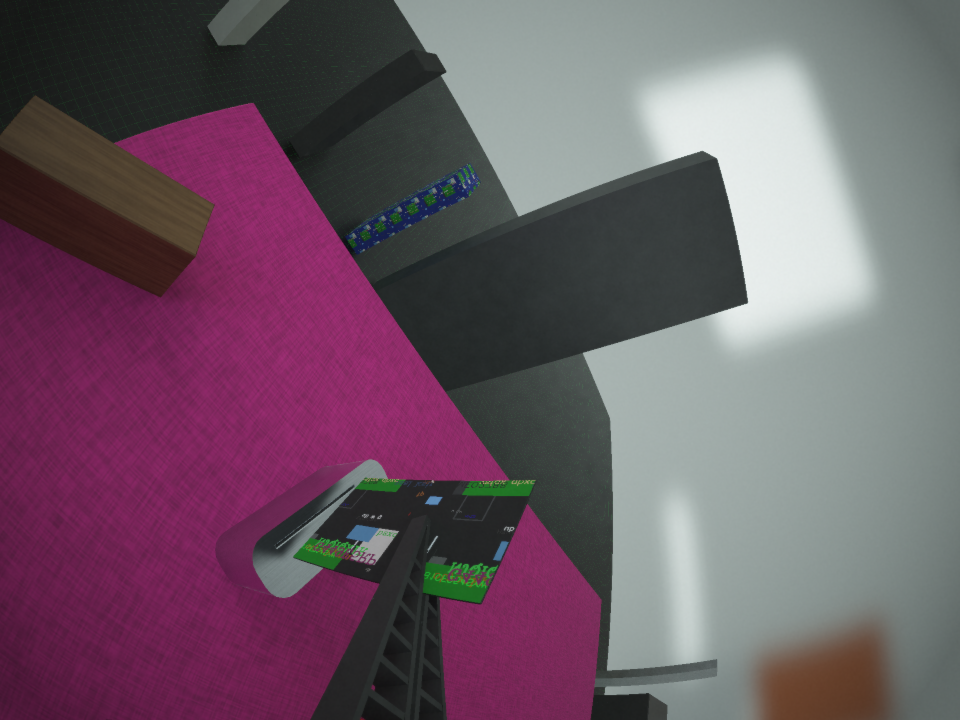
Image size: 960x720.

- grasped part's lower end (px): [331, 515]
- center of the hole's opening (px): [318, 514]
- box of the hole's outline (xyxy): [277, 485, 353, 546]
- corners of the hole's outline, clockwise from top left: [277, 544], [352, 485], [353, 488], [278, 546]
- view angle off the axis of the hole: 38°
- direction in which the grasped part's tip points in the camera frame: [-0.87, 0.15, 0.47]
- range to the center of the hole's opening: 18.8 cm
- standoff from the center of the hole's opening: 6 mm
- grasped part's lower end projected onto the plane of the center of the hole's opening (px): [323, 515]
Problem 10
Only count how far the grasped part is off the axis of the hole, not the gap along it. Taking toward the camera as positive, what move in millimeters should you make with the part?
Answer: 3 mm
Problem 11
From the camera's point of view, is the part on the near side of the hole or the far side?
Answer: The far side.
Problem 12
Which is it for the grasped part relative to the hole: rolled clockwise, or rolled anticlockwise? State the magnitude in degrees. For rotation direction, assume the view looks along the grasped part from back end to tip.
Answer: anticlockwise, 10°
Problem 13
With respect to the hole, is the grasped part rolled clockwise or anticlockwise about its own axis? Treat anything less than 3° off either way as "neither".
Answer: anticlockwise
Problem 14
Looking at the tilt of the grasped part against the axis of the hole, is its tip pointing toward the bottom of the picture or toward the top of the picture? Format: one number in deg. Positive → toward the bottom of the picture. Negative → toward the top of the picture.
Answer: -7
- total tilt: 7°
